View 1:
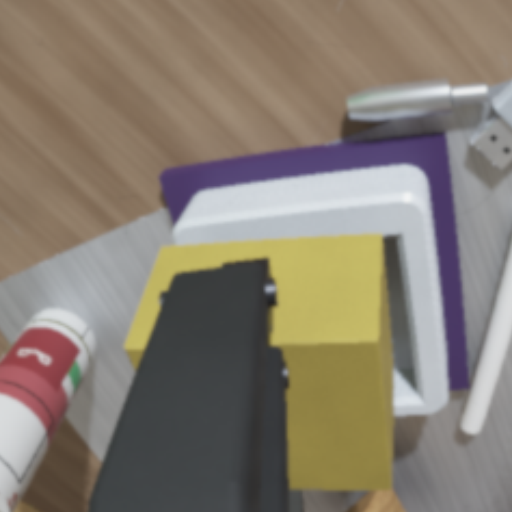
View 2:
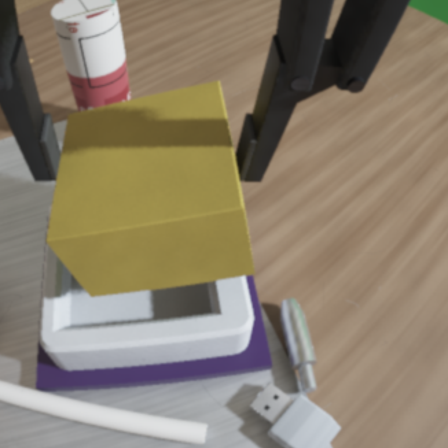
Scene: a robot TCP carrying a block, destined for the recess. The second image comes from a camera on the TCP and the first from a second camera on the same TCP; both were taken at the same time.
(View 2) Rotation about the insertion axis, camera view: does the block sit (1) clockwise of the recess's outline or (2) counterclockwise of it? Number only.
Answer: 1
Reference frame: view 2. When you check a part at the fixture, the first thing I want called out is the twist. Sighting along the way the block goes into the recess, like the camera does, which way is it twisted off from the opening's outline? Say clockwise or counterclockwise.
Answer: clockwise
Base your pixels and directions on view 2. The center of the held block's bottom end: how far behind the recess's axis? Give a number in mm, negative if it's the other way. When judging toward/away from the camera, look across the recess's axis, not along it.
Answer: 1.8
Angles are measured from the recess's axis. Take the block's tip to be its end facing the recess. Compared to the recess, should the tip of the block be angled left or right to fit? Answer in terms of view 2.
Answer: Left.
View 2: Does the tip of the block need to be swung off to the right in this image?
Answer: No.
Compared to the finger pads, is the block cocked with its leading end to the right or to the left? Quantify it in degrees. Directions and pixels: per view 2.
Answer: right, 16°
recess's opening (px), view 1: (314,333)
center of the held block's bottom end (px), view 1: (286,319)
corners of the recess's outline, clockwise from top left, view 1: (201,261), (396,240), (417,399), (247,408)
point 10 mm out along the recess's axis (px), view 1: (310,353)
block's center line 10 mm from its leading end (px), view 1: (282,346)
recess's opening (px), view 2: (132,254)
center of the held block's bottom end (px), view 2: (168,220)
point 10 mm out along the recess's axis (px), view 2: (128,240)
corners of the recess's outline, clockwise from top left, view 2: (64,207), (194,192), (215,310), (58,326)
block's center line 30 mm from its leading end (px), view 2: (146,166)
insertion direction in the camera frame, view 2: [0.12, 0.68, 0.72]
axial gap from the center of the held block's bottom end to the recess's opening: 15.2 mm
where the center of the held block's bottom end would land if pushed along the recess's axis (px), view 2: (171,244)
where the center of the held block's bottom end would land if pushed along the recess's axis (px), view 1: (294,289)
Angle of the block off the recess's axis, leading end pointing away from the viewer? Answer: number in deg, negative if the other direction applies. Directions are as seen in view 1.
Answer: -9
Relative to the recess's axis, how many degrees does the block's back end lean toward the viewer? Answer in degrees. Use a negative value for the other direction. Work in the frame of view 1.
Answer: -9
